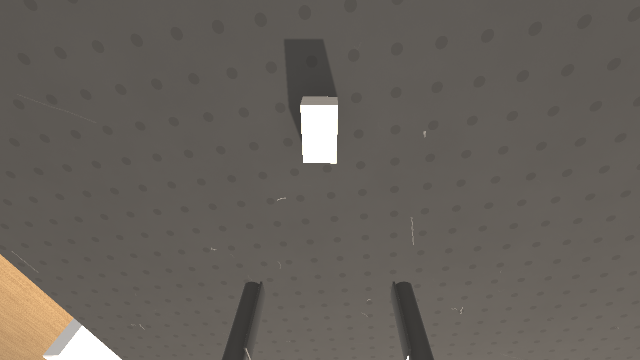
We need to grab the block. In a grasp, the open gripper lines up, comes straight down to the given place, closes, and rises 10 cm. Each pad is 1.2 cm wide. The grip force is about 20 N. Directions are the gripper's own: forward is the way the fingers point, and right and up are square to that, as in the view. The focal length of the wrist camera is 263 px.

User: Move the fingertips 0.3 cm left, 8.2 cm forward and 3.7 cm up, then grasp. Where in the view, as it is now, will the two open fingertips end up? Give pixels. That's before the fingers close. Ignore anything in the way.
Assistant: [276, 150] and [368, 148]

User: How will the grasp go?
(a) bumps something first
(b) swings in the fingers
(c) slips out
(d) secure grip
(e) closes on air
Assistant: d

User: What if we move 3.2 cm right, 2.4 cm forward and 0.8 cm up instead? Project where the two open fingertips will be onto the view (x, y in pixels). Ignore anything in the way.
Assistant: [327, 241] and [443, 240]

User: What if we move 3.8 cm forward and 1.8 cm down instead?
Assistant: [280, 254] and [376, 254]

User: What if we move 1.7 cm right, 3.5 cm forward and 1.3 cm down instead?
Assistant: [303, 252] and [404, 252]

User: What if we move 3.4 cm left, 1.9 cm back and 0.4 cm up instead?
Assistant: [178, 319] and [321, 319]
